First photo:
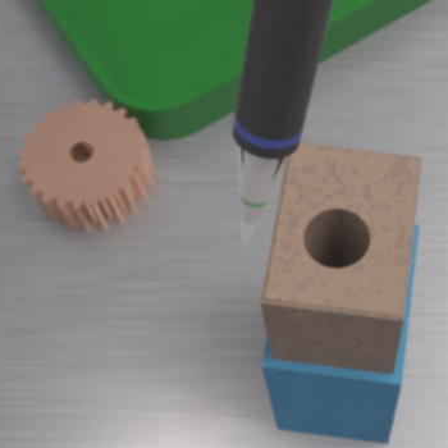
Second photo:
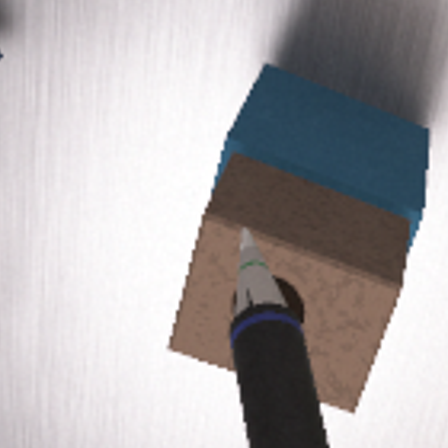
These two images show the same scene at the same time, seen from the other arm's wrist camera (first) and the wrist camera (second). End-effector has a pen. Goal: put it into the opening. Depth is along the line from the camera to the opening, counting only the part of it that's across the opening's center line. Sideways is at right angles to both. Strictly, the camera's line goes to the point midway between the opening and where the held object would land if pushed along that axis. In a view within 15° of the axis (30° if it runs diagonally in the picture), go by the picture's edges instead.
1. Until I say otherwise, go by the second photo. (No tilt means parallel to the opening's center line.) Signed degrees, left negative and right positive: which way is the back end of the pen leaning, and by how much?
+19°
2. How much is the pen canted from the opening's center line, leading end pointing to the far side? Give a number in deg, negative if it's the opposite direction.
-10
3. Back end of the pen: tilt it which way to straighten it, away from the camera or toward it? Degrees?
Toward the camera, 10°
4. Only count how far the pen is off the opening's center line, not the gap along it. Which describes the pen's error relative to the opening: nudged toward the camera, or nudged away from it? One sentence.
It's nudged toward the camera.
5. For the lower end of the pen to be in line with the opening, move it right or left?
right
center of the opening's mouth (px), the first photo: (337, 238)
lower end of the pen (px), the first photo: (245, 241)
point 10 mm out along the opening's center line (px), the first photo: (336, 208)
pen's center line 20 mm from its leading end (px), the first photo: (265, 141)
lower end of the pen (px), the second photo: (245, 230)
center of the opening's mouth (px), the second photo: (268, 309)
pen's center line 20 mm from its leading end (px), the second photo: (264, 326)
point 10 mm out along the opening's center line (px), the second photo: (258, 338)
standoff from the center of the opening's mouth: 7.3 mm
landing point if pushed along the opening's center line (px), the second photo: (252, 211)
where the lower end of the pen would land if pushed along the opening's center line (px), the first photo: (249, 261)
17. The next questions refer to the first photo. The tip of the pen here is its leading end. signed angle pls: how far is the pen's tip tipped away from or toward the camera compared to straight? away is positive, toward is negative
-16°
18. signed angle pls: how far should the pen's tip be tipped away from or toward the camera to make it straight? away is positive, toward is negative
+16°
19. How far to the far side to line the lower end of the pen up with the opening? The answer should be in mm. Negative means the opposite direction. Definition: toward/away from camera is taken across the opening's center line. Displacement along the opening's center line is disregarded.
2.6
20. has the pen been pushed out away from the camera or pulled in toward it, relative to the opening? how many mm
pulled in toward the camera, 2.6 mm
